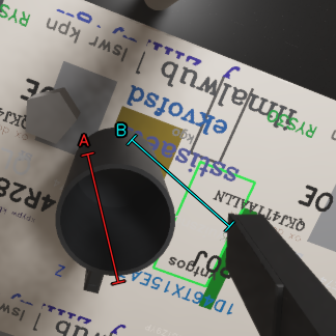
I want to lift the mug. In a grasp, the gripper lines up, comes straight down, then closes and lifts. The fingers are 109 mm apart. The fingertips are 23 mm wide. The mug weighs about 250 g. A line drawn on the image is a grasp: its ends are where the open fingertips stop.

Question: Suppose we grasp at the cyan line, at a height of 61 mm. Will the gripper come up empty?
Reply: Yes.
